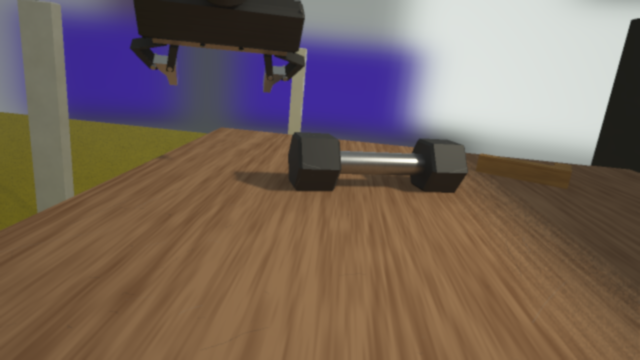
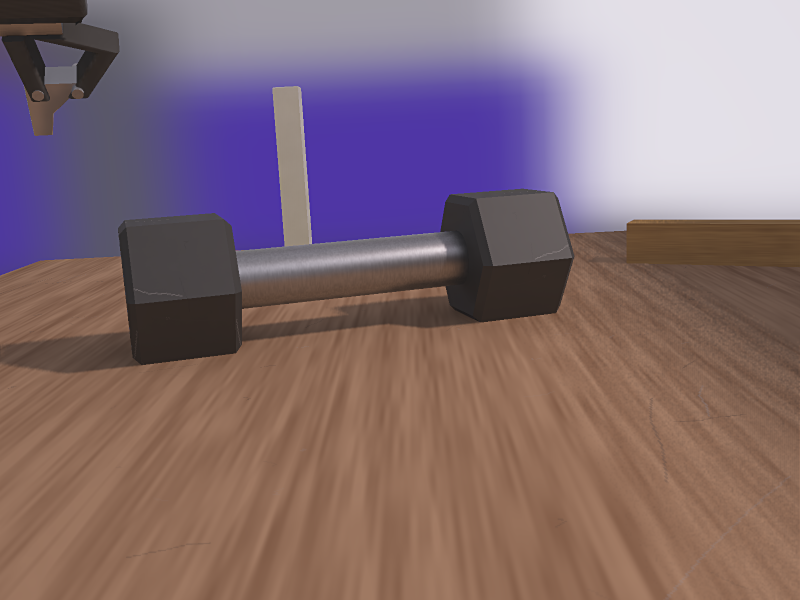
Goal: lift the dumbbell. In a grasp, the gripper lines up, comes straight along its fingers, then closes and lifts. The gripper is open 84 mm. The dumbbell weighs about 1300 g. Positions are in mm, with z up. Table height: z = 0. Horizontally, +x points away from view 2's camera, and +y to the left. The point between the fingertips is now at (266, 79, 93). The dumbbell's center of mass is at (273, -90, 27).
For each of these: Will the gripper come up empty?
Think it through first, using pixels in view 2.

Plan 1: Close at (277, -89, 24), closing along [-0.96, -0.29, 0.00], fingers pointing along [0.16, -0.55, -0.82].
Open fingertips: (329, 260) and (375, 288)
Their height above the table: 24 mm
Way in: clear.
The fingers overlap it by 21 mm from their tips.
Width at the pads: 23 mm
Once gripped, the pads press on it head-on.
Weight: about 1300 g
Center of mass: (349, 268)
The pads can hold that.
Answer: No.
